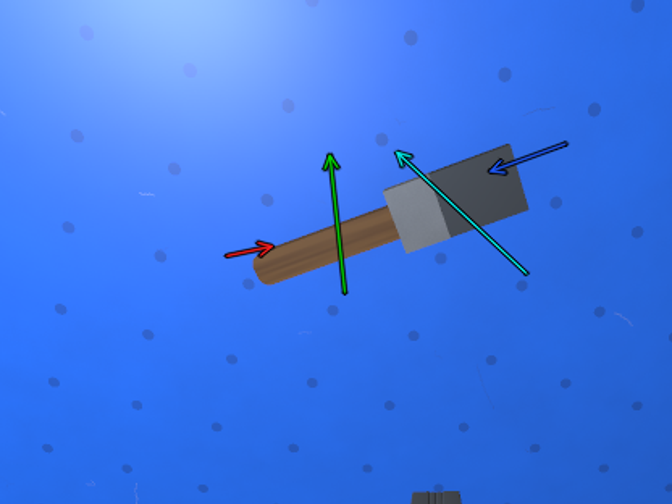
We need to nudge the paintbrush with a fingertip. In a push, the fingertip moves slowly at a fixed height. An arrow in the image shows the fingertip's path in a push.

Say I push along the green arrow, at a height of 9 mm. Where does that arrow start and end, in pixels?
From [344, 292] to [329, 155]

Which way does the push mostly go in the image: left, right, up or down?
up

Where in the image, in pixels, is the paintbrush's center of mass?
[401, 219]

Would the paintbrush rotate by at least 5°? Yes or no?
Yes
